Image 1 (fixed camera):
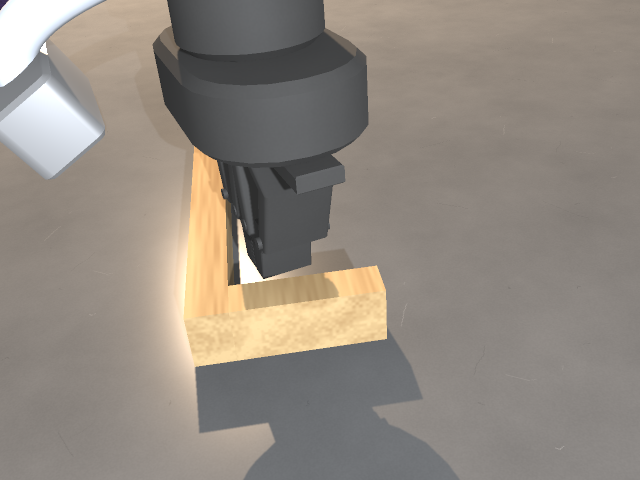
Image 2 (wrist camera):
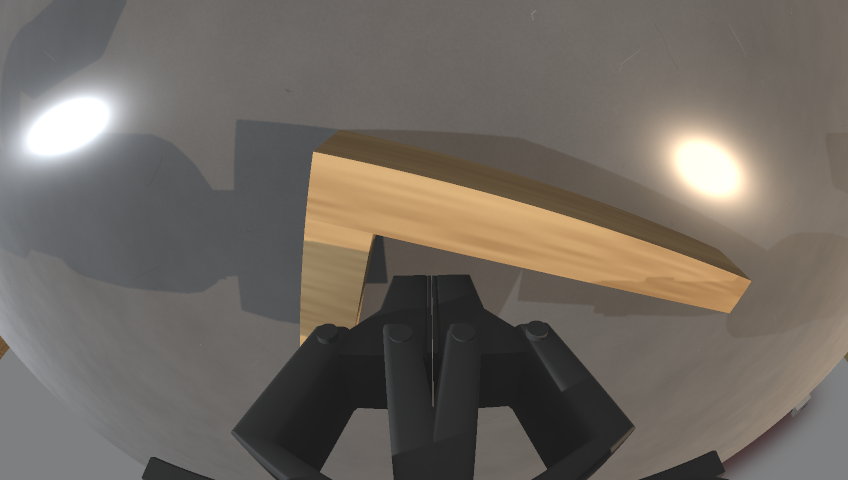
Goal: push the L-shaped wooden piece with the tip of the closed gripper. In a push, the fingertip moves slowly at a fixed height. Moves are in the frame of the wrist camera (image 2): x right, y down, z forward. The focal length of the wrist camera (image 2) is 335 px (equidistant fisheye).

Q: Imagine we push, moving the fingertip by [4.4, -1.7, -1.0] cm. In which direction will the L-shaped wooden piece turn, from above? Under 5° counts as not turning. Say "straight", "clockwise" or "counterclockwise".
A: straight

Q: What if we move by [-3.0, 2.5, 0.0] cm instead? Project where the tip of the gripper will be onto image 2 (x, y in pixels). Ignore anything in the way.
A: [329, 382]
